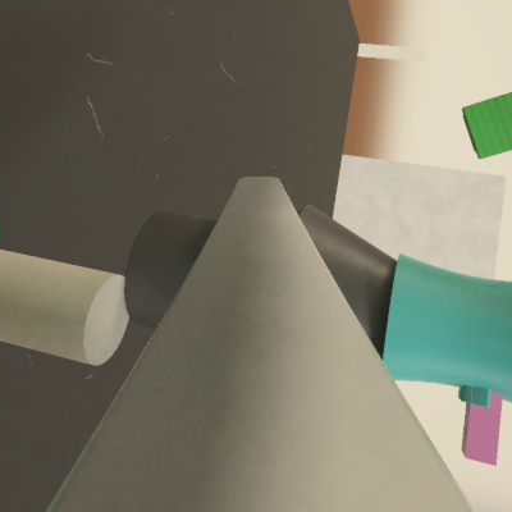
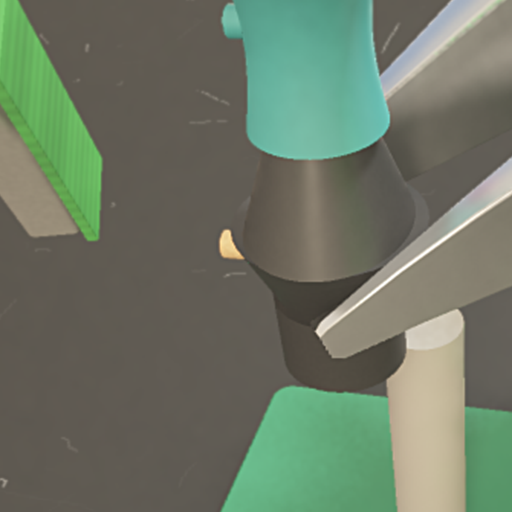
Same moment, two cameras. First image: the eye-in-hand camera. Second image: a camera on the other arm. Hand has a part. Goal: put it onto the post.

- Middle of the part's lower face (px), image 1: (152, 266)
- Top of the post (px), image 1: (108, 319)
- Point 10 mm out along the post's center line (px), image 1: (164, 332)
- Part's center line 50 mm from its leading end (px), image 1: (429, 323)
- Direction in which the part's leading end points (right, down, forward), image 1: [-0.95, -0.13, 0.28]
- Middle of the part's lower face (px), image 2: (345, 351)
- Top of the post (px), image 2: (422, 322)
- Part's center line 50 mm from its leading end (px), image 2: (313, 82)
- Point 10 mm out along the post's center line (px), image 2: (420, 278)
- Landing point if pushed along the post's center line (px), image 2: (345, 352)
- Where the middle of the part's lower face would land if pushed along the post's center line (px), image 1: (151, 266)
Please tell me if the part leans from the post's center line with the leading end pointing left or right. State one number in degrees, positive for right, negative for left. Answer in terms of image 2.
0
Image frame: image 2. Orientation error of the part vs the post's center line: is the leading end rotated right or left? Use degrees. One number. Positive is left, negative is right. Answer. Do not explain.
0
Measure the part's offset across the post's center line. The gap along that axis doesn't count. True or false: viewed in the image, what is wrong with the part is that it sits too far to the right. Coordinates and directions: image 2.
False
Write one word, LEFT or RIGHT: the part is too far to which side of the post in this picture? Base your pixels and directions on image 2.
LEFT
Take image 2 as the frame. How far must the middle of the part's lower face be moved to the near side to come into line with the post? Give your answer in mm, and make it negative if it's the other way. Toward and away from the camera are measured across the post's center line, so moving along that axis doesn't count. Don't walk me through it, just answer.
-6.4
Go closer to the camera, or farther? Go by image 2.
Farther.
